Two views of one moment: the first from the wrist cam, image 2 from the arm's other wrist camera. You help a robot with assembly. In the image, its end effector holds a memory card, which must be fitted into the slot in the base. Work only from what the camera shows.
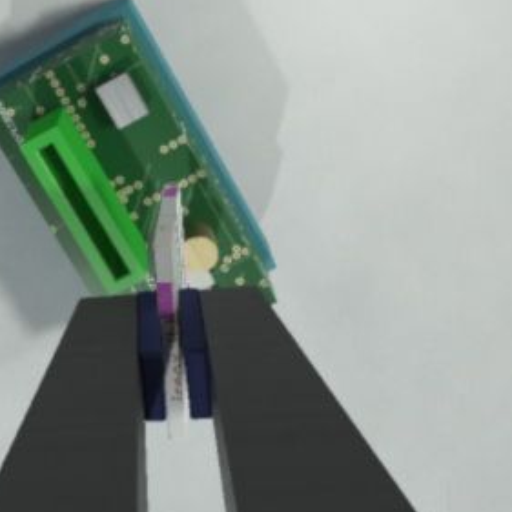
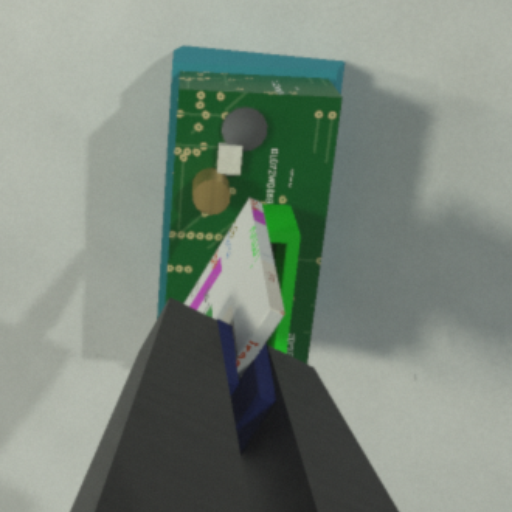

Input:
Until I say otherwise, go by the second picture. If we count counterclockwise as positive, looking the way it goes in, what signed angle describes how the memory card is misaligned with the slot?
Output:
-24°

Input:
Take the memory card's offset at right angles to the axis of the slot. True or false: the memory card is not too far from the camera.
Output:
True

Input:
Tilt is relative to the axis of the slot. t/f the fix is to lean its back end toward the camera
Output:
true

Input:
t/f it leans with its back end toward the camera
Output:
false

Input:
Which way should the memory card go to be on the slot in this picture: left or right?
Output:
right

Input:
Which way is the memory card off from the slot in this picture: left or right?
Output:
left
